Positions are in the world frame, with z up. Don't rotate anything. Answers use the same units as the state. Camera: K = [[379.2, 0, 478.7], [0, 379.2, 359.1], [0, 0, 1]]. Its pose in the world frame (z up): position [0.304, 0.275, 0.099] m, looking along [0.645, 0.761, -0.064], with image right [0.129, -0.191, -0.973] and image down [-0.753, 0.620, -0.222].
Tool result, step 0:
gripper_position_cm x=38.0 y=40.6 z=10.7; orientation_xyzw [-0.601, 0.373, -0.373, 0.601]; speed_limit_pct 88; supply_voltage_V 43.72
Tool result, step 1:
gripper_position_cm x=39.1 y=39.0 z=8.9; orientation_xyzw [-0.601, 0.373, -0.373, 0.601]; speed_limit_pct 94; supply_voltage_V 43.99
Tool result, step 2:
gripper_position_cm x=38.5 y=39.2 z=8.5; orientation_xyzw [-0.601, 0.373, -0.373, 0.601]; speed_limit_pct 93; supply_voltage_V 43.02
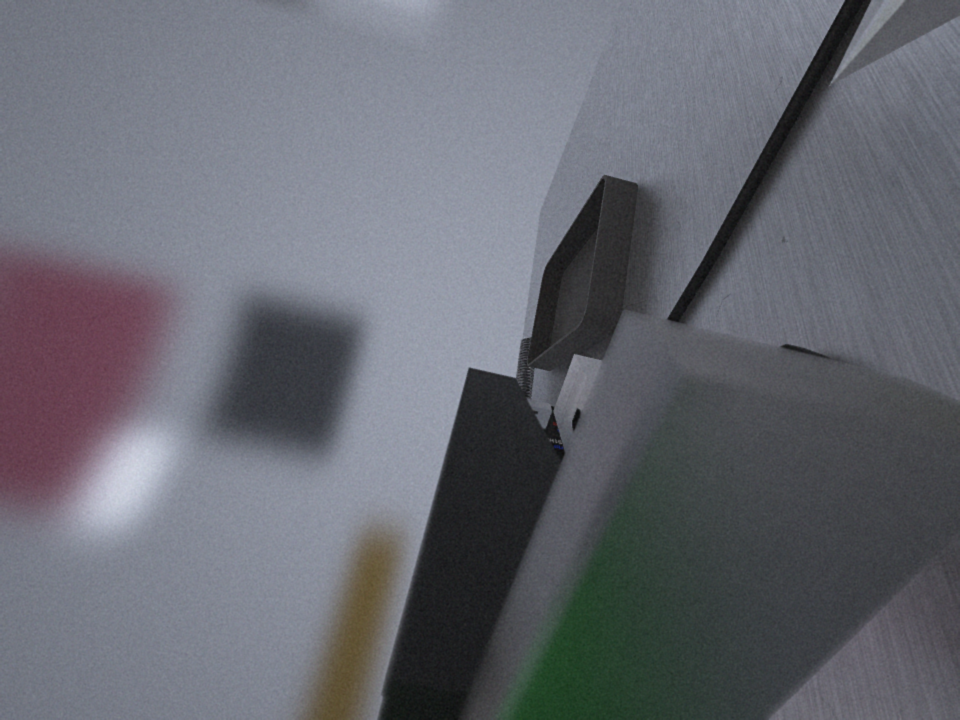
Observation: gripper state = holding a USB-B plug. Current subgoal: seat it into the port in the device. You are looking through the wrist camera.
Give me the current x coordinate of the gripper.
38.5 cm
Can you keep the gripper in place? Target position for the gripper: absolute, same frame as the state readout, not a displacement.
x=38.5 y=39.2 z=8.5
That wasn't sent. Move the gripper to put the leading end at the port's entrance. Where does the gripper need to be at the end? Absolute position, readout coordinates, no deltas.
x=38.5 y=39.2 z=7.4
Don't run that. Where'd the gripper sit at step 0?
x=38.0 y=40.6 z=10.7
